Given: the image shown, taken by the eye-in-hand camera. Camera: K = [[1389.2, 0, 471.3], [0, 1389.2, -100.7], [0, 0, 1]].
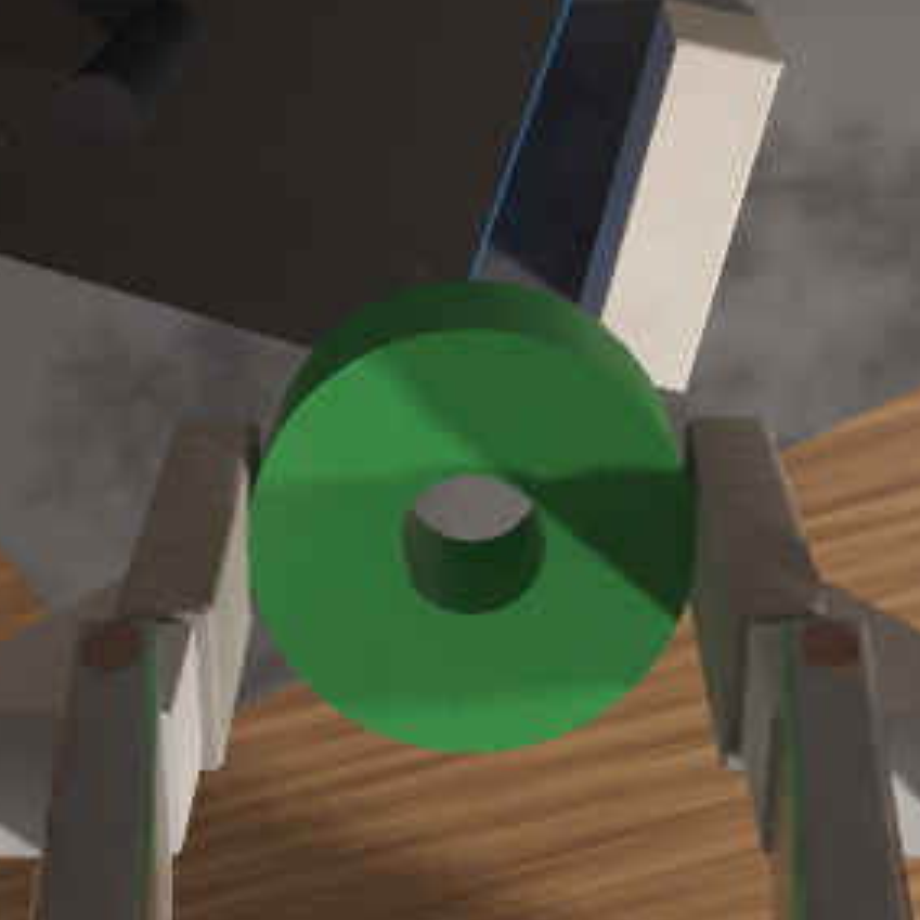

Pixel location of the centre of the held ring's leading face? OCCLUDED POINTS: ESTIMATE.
[471, 477]

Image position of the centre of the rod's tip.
[95, 116]

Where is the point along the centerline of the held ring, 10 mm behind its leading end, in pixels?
[471, 530]

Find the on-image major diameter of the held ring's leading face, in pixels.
410

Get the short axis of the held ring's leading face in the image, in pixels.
386

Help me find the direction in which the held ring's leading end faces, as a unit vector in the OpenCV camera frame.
[0.00, -0.11, 0.99]

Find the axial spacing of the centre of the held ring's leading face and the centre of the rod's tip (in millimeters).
42.9

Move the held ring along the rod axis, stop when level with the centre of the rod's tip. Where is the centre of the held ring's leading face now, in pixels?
[472, 292]

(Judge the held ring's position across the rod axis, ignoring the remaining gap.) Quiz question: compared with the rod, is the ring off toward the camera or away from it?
Away from it

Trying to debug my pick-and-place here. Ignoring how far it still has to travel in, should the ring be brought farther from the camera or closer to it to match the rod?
Closer

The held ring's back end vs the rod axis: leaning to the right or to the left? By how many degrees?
1° left

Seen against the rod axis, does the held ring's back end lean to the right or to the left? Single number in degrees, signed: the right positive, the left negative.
-1

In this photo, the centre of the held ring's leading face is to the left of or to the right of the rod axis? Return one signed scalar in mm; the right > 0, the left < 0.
54.8

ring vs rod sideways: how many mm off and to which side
54.8 mm, right

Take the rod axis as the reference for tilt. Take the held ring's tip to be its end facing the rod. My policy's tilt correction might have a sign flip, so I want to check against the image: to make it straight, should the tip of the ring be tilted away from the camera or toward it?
The tip should be tilted toward the camera.

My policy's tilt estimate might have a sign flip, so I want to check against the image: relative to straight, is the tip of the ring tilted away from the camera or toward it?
The tip is tilted away from the camera.
